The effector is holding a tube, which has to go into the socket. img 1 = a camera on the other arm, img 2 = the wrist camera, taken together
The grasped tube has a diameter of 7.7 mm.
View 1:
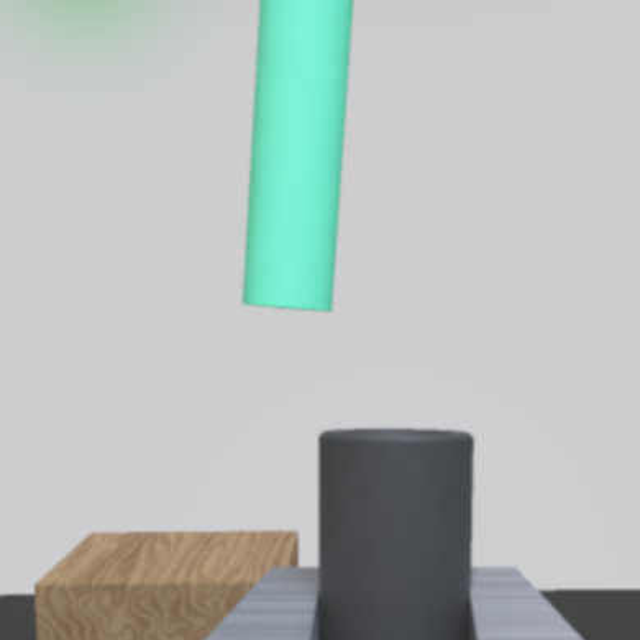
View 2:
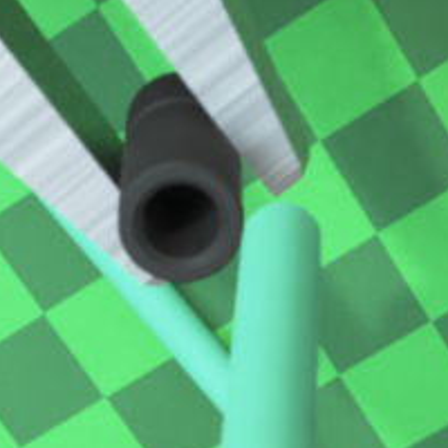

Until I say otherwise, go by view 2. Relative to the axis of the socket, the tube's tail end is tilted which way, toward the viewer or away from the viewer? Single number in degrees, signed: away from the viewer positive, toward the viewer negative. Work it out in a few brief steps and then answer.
If it were straight, the tube would be seen about 22° from end-on
It's seen about 24° from end-on
Its tail end leans 24 - 22 = 2° away from the viewer, so its tip points toward the viewer
Answer: 2

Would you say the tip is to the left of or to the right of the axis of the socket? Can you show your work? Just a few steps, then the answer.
Tip at (282, 239), socket at (180, 225)
Gap along the axis ≈ 10.2 mm
Pushed straight in, it lands at (278, 200)
Its miss has a component of 98.7 px to the right
Scale that way ≈ 9.85 px/mm
Offset = 98.7 / 9.85 = 10.0 mm
Answer: Right

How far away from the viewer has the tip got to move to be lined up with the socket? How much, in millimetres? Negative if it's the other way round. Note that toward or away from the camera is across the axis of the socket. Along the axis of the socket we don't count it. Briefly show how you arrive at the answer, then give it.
View 2: tip at (282, 239), socket at (180, 225)
View 1: tip at (287, 307), socket at (396, 431)
Let g be the gap along the axis, d the offset away from view 2's camera, and s the offset to the right in view 2
s ≈ 10.0 mm
In view 2 it looks 1.1 mm out along the axis: 0.37 g + 0.93 d - 0.06 s = 1.1
In view 1 it looks 10.4 mm out along the axis: 1.0 g + 0.04 d + 0.03 s = 10.4
Solving: g = 10.2 mm, d = -2.2 mm
Answer: 2.2

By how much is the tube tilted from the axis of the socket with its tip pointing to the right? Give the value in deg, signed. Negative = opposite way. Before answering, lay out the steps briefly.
Tip at (282, 239)
30 mm back along its center line: (272, 387)
If it were straight, that would be at (295, 377)
The difference has a component of 22.4 px to the left
At about 11.84 px/mm, that's 22.4 / 11.84 = 1.9 mm
Its tail end leans asin(1.9 / 30) = 4° that way, so its tip points to the right
Answer: 4

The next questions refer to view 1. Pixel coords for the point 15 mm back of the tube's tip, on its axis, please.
(298, 125)

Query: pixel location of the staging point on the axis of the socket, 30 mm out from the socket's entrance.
(399, 56)

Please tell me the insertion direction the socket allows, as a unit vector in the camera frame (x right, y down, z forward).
[-0.01, 0.99, 0.16]

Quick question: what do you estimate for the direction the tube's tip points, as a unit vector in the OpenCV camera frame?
[-0.08, 0.98, 0.17]

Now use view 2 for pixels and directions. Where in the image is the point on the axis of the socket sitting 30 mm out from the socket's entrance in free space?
(178, 353)

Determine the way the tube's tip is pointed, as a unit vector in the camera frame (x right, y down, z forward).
[0.04, -0.60, 0.80]

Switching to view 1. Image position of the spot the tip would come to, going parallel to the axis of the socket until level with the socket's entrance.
(287, 428)

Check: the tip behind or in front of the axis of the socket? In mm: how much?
4.5 mm behind

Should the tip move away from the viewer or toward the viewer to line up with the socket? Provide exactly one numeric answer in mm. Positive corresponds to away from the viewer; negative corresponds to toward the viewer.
-4.5
